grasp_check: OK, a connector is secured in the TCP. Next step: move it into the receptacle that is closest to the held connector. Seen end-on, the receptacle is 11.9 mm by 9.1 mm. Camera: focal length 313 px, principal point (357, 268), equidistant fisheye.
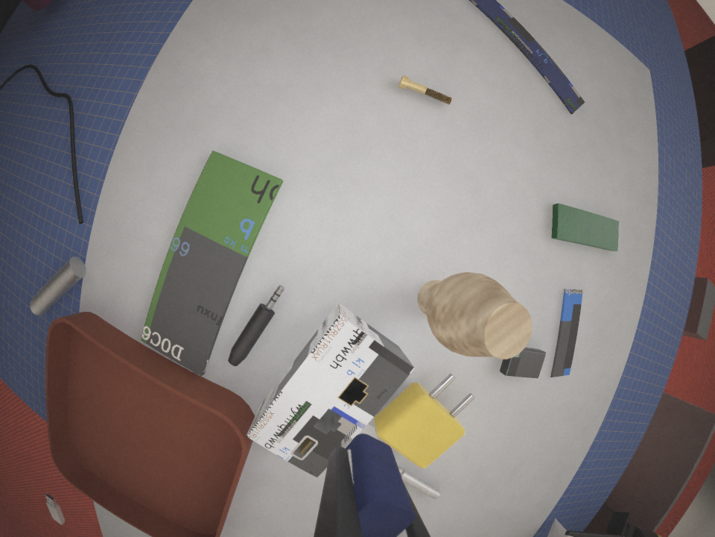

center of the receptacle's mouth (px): (352, 391)
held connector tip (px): (357, 434)
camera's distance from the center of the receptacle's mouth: 14.0 cm
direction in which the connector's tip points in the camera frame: [-0.09, -0.02, 1.00]
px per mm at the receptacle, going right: 2.3
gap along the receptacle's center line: 27.2 mm
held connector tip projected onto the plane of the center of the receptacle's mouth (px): (353, 401)
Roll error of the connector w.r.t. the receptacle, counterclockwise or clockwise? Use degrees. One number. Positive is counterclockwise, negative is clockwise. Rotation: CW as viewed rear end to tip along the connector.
+2.2
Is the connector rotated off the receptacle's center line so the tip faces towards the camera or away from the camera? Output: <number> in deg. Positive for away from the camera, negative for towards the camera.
+1.3
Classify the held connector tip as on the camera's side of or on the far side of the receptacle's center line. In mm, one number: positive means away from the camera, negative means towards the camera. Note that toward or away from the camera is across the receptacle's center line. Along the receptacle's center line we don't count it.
+5.0
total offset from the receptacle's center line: 5.0 mm
